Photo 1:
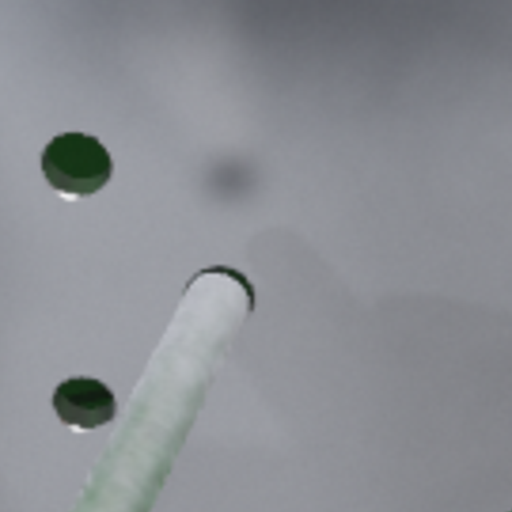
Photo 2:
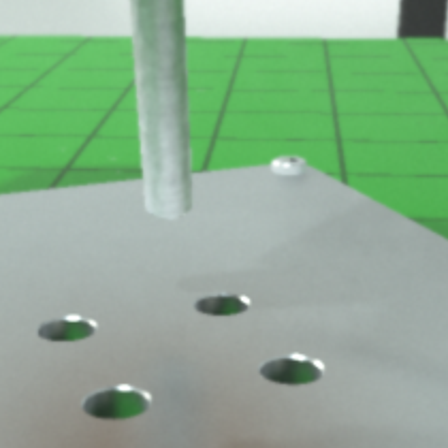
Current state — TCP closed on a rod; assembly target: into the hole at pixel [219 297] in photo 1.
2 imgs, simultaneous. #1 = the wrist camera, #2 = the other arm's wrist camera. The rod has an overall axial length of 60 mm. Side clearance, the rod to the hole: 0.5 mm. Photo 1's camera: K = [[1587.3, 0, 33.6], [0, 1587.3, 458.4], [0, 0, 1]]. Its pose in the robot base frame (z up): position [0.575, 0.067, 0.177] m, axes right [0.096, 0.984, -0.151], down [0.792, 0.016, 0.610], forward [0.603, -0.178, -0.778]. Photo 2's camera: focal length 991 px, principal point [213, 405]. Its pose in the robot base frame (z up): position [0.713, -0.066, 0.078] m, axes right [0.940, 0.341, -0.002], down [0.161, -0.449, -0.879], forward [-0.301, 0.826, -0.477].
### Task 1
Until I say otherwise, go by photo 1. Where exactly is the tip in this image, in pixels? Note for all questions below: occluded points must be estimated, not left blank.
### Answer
[220, 295]
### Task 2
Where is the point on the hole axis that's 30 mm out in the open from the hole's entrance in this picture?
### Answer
[201, 461]
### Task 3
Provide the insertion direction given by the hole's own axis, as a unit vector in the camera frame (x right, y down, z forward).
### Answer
[0.15, -0.61, 0.78]
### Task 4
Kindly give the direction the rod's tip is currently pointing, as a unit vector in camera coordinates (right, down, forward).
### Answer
[0.37, -0.64, 0.67]
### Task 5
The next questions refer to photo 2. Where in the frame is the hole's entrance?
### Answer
[221, 304]
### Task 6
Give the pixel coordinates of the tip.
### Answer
[169, 210]
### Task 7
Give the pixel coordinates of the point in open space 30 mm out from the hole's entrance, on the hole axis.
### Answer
[221, 83]
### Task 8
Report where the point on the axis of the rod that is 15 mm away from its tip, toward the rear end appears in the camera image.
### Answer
[163, 107]
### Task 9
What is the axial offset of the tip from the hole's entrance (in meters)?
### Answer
0.0124
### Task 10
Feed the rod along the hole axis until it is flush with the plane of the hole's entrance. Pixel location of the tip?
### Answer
[171, 294]
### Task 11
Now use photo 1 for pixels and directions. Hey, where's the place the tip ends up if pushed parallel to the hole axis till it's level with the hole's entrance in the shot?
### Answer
[227, 234]
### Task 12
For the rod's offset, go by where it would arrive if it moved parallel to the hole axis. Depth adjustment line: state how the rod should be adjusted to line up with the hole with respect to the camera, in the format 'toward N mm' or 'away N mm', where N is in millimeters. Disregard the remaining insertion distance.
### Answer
away 8.1 mm
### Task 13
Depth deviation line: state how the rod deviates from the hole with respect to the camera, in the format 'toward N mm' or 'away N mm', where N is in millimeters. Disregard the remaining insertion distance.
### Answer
toward 8.1 mm
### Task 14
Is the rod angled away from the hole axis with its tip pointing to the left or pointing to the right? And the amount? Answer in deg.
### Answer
13 degrees right
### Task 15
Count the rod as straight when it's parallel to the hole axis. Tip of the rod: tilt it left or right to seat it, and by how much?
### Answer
Left by 13°
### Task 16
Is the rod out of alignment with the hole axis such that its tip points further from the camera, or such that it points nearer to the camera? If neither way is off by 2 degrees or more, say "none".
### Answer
nearer
